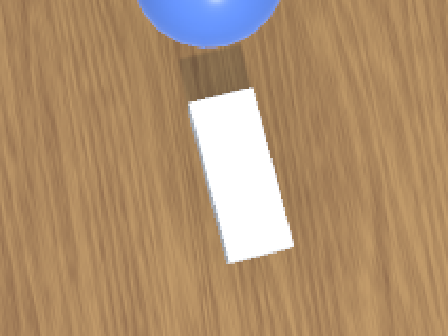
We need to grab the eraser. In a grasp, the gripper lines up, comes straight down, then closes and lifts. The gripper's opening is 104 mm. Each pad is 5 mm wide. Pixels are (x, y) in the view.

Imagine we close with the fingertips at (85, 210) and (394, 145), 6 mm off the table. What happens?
It's held firmly, and lifts cleanly.
